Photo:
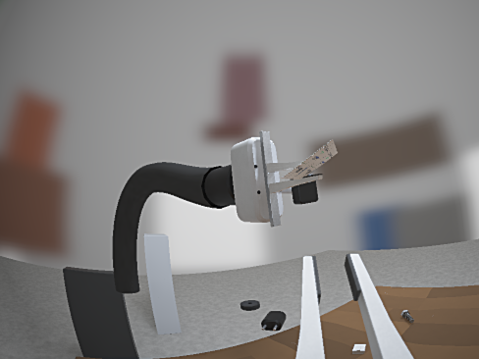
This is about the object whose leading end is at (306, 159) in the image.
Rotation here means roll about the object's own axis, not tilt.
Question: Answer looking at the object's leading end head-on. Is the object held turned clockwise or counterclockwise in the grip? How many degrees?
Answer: 28° counterclockwise
